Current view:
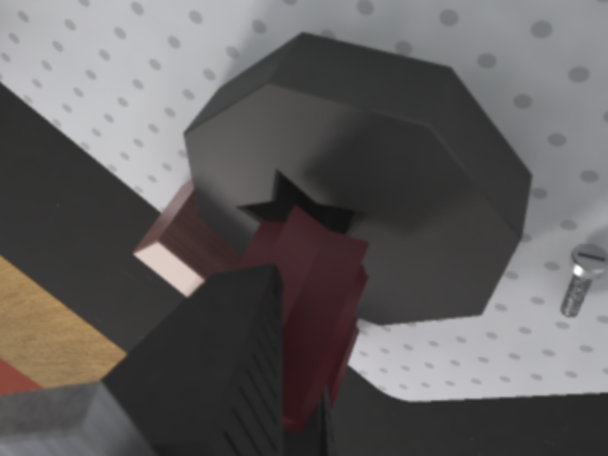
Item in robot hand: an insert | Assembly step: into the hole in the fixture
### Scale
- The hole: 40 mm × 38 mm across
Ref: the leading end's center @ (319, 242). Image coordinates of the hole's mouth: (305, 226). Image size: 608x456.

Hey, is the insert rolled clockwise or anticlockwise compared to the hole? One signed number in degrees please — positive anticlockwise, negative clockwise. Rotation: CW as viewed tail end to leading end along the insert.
-3
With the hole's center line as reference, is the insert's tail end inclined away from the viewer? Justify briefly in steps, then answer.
Leading end at (319, 242)
20 mm back along its center line: (287, 310)
If it were straight, that would be at (289, 305)
The difference has a component of 6.3 px away from the viewer
At about 1.85 px/mm, that's 6.3 / 1.85 = 3.4 mm
Its tail end leans asin(3.4 / 20) = 10° that way, so its leading end points toward the viewer
Final answer: Yes
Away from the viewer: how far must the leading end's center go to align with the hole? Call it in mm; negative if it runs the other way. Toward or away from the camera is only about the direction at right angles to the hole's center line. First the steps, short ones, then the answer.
Leading end at (319, 242), hole at (305, 226)
Gap along the axis ≈ 8.4 mm
Pushed straight in, it lands at (330, 219)
Its miss has a component of 17.7 px toward the viewer
Scale that way ≈ 2.05 px/mm
Offset = 17.7 / 2.05 = 8.6 mm
Final answer: 8.6
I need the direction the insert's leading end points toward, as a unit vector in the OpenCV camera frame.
[0.41, -0.77, 0.49]
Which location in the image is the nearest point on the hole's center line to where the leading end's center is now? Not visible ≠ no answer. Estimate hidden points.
(294, 249)
